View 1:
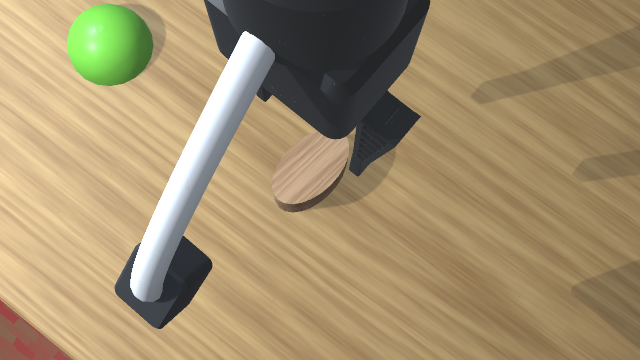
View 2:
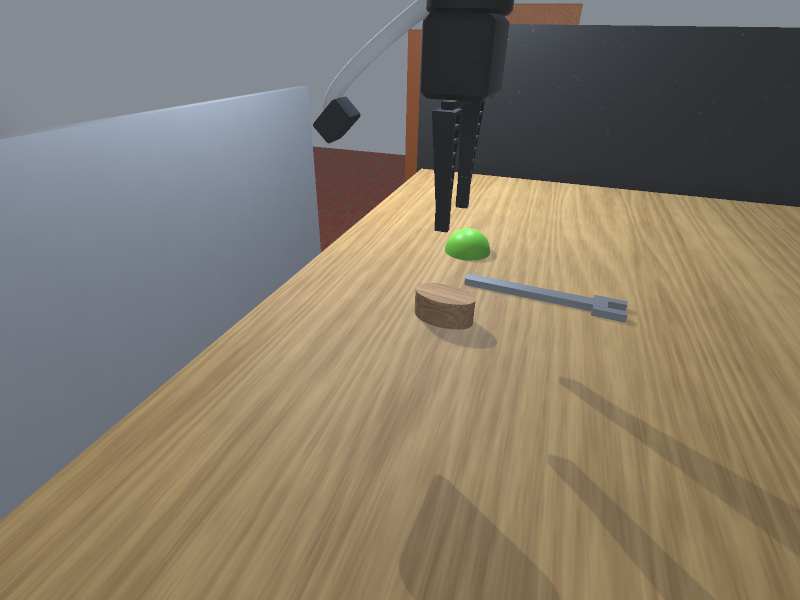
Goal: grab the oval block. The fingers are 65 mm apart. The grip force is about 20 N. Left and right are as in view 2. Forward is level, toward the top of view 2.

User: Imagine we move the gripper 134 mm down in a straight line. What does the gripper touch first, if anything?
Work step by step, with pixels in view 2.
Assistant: Path of the gripper's tip: [452, 217] to [443, 329]
Height above the table: 118 mm to -15 mm
After 119 mm, a finger hits the table at [457, 305].
Answer: The table
